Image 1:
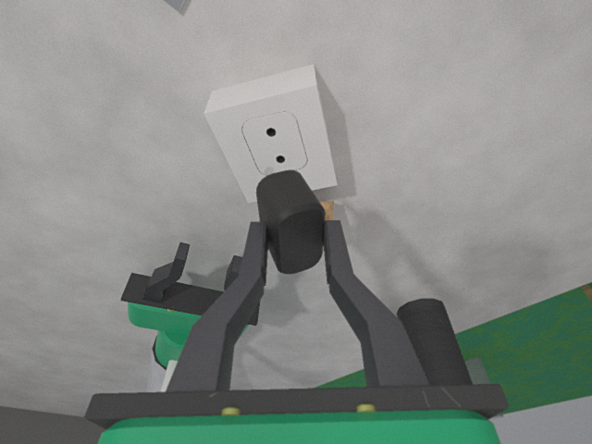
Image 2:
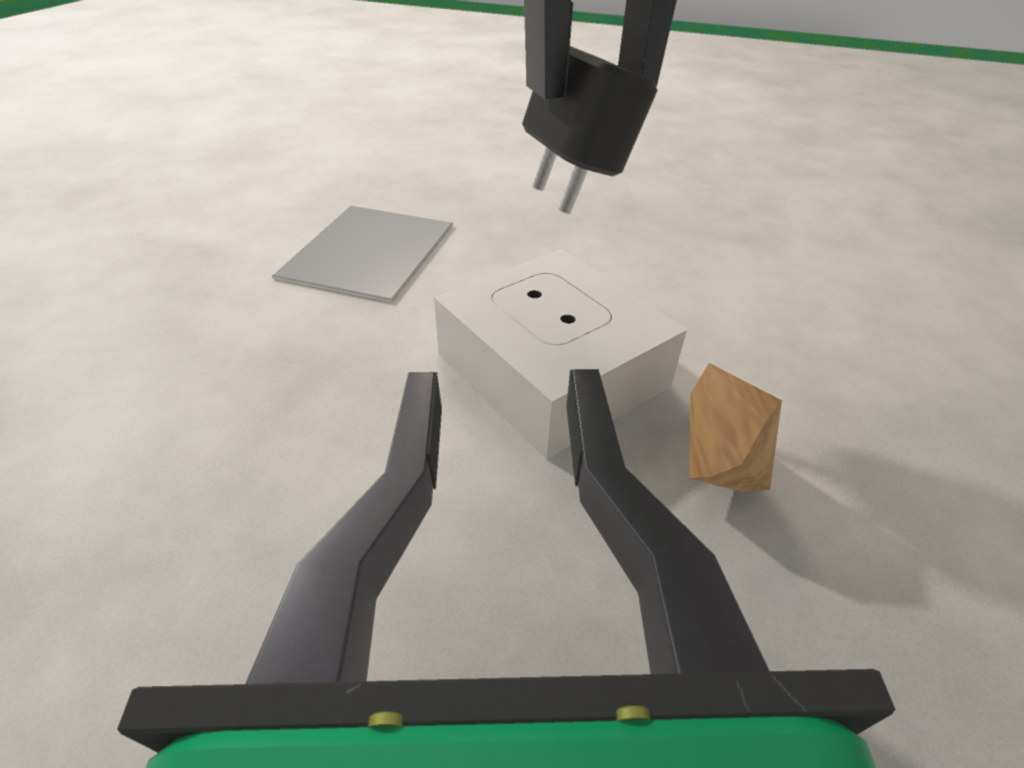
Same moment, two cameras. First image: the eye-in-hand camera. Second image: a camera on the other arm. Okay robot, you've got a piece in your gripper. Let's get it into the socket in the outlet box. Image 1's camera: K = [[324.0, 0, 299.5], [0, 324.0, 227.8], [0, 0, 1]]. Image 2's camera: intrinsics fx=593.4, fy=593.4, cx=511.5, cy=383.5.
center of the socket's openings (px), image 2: (550, 306)
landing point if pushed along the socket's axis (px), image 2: (542, 302)
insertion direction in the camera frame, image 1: [-0.02, -0.73, 0.68]
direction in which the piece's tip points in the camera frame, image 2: [-0.33, 0.80, 0.51]
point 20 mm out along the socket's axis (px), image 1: (275, 166)

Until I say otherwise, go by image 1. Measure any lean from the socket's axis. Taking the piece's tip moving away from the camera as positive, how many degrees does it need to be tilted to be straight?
-4°

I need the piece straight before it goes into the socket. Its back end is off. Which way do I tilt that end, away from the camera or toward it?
Away from the camera.

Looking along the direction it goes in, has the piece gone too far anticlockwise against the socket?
No

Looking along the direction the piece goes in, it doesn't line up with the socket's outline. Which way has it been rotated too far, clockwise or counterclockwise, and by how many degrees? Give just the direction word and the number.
clockwise 14
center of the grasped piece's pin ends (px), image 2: (550, 200)
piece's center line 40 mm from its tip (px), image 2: (600, 68)
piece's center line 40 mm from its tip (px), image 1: (299, 241)

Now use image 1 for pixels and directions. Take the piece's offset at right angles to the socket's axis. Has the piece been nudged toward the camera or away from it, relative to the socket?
Toward it

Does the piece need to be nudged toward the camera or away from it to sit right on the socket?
Away from it
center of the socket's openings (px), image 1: (276, 146)
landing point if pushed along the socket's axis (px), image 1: (272, 141)
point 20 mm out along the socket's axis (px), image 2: (554, 258)
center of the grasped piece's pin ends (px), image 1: (270, 185)

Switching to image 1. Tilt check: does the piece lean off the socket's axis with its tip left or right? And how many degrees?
left, 20°

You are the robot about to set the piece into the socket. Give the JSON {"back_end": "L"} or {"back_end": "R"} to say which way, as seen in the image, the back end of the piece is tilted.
{"back_end": "R"}
